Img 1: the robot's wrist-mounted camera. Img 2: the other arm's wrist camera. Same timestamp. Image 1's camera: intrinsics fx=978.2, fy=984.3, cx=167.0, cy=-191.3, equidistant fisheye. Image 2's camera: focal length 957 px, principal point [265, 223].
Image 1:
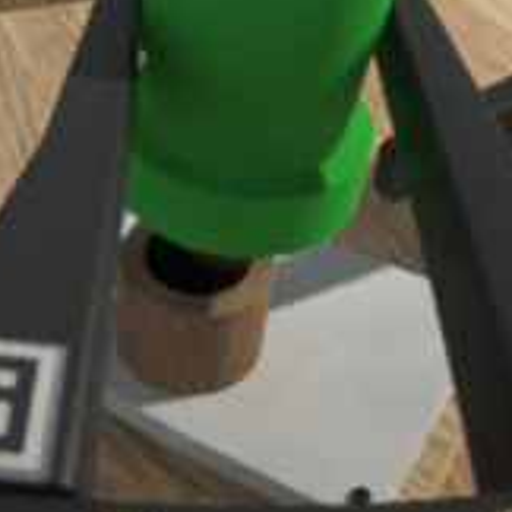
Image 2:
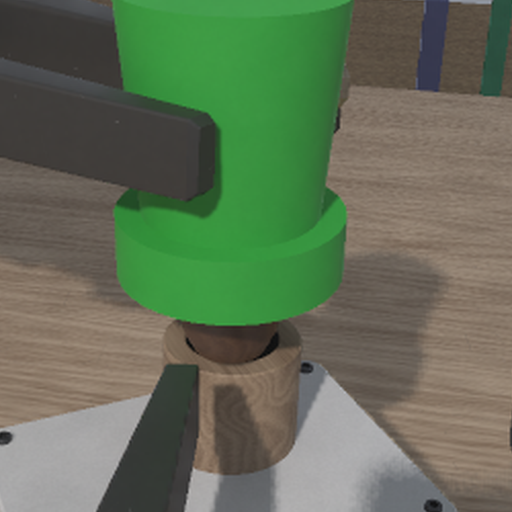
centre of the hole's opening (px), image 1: [197, 257]
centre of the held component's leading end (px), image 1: [224, 242]
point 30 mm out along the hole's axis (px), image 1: [208, 145]
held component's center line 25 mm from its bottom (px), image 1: [239, 149]
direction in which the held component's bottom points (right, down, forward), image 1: [-0.09, 0.94, 0.33]
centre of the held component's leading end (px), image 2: [229, 343]
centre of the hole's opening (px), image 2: [232, 337]
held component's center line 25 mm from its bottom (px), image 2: [230, 245]
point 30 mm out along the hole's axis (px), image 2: [236, 219]
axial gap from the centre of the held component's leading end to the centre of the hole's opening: 2.0 mm
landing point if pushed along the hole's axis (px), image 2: [229, 351]
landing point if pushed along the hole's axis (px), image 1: [223, 248]

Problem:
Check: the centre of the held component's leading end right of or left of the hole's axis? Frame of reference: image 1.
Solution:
right

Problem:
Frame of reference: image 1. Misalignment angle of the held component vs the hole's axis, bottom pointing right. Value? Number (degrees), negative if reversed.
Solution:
-2

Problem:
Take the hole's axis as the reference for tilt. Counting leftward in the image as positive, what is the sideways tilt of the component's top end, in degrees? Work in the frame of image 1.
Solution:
-2°

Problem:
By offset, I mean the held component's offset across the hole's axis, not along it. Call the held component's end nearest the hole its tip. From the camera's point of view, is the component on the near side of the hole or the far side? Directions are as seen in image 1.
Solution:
The far side.

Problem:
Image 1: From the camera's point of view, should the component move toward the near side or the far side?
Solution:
Toward the near side.
